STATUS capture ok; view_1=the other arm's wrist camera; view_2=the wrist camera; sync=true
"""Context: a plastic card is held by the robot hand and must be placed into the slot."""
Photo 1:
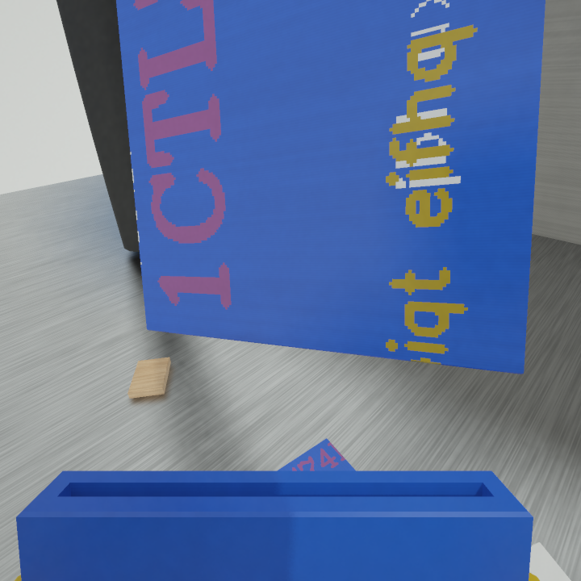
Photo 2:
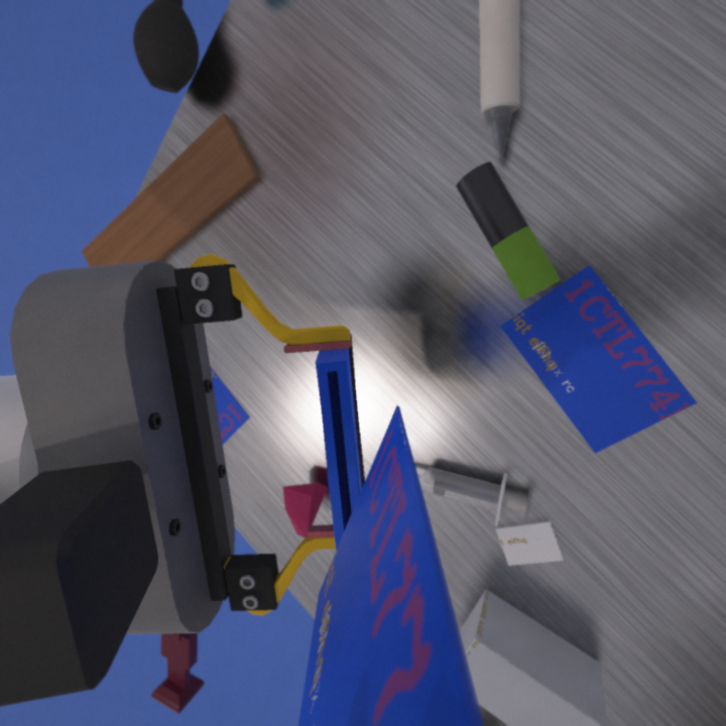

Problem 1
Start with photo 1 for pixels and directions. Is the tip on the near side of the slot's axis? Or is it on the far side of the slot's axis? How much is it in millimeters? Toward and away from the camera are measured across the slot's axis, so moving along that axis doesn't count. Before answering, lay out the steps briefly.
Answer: Photo 1: tip at [291, 346], slot at [276, 489]
Photo 2: tip at [357, 502], slot at [341, 465]
Let g be the gap along the axis, d the offset away from photo 1's camera, and s the offset to the right in photo 1
s ≈ 2.1 mm
In photo 1 it looks 17.1 mm out along the axis: 0.81 g + 0.58 d - 0.01 s = 17.1
In photo 2 it looks 4.3 mm across the axis (right is positive): 0.99 d + 0.15 s = 4.3
Solving: g = 18.3 mm, d = 4.0 mm
Answer: 4.0 mm to the far side

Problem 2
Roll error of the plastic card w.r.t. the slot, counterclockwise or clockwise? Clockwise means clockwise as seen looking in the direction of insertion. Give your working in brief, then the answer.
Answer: Across its tip, its midline runs from [154, 330] to [507, 371]
Matched to the slot, that would run from [105, 352] to [477, 340]
So it's rolled about 26° clockwise
Answer: Clockwise

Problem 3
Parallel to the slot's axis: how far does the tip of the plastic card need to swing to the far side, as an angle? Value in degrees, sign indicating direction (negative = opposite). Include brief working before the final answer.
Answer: Tip at [291, 346]
30 mm back along its center line: [283, 116]
If it were straight, that would be at [291, 119]
The difference has a component of 2.8 px to the near side
At about 2.76 px/mm, that's 2.8 / 2.76 = 1.0 mm
Its rear end leans asin(1.0 / 30) = 2° that way, so its tip points to the far side
Answer: -2

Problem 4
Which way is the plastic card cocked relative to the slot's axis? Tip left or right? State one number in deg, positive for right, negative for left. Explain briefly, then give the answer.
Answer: Tip at [291, 346]
30 mm back along its center line: [283, 116]
If it were straight, that would be at [291, 119]
The difference has a component of 8.5 px left
At about 7.85 px/mm, that's 8.5 / 7.85 = 1.1 mm
Its rear end leans asin(1.1 / 30) = 2° that way, so its tip points right
Answer: 2

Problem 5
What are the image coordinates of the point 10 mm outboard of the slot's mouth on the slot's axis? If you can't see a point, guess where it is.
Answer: [275, 416]

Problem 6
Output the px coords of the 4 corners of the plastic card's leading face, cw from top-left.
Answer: [152, 331], [156, 329], [507, 370], [508, 373]

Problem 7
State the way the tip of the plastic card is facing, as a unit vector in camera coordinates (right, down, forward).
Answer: [0.04, 0.99, 0.14]

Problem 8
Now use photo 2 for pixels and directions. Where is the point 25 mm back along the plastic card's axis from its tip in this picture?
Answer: [355, 564]

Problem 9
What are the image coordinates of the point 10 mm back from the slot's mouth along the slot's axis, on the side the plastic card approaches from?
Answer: [341, 481]

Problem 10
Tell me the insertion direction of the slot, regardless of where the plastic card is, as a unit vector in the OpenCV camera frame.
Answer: [-0.03, -0.20, 0.98]

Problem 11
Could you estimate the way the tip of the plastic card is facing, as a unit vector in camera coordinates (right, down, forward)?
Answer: [0.01, -0.16, 0.99]

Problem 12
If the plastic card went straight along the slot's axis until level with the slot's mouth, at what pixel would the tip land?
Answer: [356, 470]

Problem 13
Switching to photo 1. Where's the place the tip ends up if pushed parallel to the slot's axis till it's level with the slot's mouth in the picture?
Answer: [291, 470]

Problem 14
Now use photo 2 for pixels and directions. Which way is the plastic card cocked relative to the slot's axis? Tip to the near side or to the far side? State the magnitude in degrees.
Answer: 2° to the far side

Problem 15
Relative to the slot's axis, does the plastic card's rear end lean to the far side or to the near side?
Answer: Near side

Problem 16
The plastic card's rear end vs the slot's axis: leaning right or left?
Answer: Left
